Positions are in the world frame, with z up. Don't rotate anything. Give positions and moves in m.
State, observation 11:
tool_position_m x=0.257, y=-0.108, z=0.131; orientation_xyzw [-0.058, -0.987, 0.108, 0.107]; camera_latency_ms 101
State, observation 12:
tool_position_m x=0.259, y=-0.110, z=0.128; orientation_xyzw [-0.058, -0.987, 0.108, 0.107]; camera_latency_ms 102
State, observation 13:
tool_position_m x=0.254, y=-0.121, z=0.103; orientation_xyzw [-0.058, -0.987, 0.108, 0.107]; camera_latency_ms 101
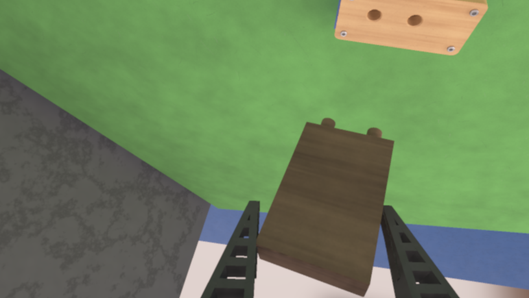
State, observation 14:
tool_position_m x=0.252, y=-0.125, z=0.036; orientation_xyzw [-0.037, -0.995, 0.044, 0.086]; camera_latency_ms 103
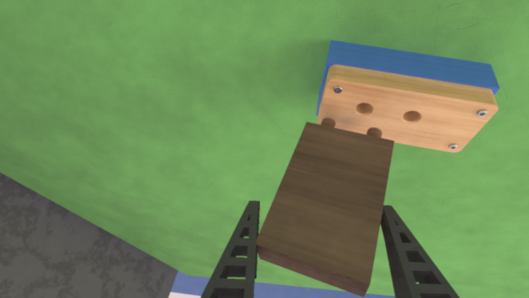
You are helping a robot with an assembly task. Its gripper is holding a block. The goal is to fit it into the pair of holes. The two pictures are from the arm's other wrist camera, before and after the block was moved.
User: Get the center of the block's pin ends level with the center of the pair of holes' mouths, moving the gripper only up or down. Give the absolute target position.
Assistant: x=0.252, y=-0.125, z=0.031
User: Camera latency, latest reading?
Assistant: 103 ms
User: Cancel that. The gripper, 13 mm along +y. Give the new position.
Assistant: x=0.252, y=-0.112, z=0.036
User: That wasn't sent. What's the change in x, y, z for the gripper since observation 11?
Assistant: x=-0.005, y=-0.017, z=-0.095
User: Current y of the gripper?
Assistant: -0.125
